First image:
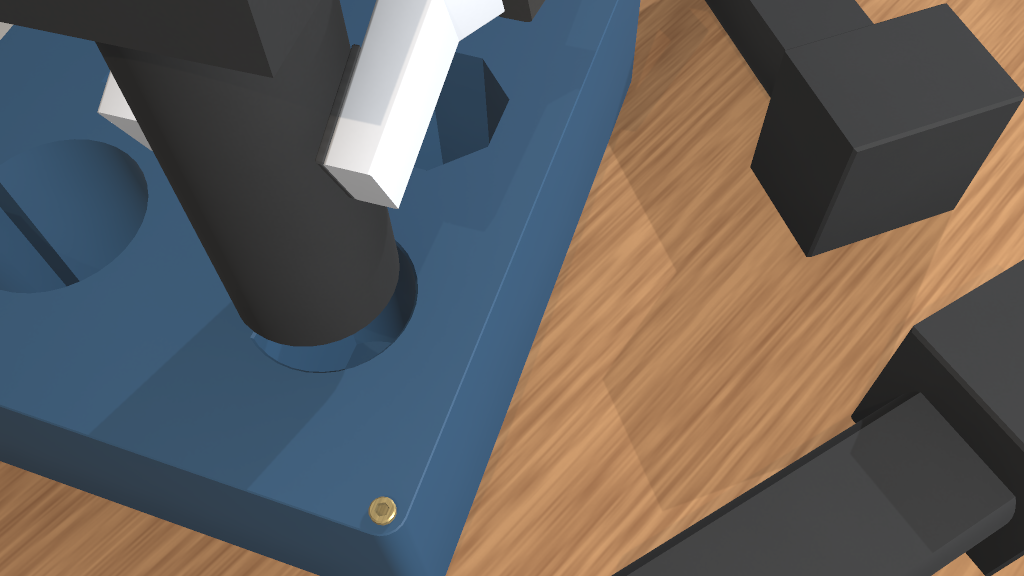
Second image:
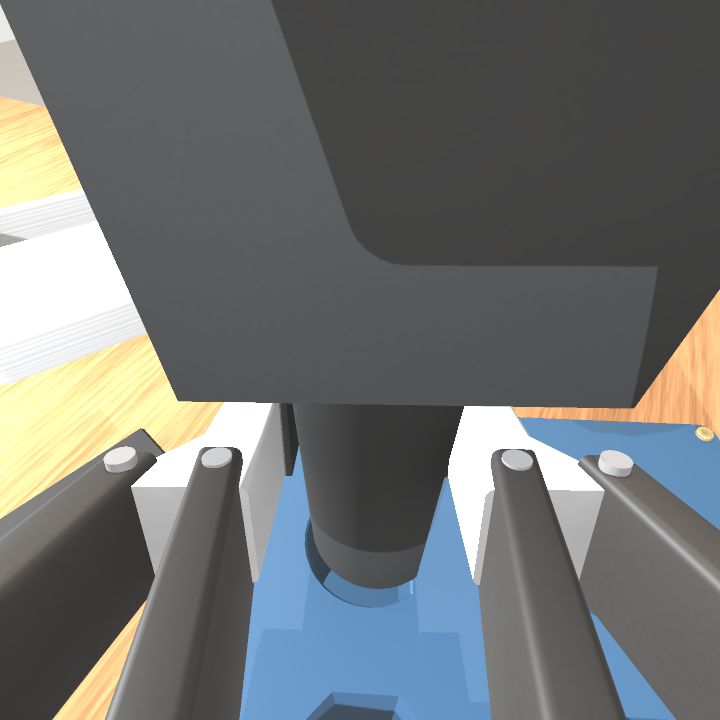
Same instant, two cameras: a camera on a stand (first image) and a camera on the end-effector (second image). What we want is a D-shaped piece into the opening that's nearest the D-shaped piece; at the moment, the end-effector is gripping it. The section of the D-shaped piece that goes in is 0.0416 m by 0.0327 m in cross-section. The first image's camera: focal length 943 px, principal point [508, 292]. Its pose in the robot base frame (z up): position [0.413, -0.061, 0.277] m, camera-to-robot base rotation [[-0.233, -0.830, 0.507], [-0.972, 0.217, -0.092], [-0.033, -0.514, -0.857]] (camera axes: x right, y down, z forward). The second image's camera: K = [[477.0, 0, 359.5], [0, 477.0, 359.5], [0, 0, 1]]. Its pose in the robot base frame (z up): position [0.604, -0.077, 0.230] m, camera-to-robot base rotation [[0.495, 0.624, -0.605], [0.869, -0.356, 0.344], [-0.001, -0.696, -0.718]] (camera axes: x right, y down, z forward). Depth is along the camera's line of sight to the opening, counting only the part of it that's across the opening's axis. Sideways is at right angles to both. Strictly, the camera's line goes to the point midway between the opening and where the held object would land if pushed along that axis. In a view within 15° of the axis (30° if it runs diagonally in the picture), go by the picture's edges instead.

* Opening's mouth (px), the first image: [329, 293]
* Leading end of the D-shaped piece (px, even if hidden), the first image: [316, 275]
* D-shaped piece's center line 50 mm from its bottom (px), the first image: [265, 138]
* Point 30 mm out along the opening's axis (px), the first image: [304, 225]
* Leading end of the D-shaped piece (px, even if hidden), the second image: [376, 522]
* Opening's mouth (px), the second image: [371, 536]
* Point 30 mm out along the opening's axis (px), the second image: [372, 492]
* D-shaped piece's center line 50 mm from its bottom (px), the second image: [383, 437]
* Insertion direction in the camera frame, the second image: [0.00, 0.70, 0.72]
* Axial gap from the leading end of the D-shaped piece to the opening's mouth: 8.9 mm
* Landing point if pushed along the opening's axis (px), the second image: [375, 534]
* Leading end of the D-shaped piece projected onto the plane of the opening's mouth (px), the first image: [323, 293]

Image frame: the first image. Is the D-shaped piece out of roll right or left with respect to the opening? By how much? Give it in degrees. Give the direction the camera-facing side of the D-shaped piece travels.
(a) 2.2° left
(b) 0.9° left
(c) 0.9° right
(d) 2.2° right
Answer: d

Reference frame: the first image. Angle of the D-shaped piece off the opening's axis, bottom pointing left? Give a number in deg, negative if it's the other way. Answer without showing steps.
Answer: 0.6

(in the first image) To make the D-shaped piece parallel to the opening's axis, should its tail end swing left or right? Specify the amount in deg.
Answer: Left, 0.6°

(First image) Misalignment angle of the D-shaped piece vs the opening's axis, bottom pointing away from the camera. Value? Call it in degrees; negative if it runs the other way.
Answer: -1.5

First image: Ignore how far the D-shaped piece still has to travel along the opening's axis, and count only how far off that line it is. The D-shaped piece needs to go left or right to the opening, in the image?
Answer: Right

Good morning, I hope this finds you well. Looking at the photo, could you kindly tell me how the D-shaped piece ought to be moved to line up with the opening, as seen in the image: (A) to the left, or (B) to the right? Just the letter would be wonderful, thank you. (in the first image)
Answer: B
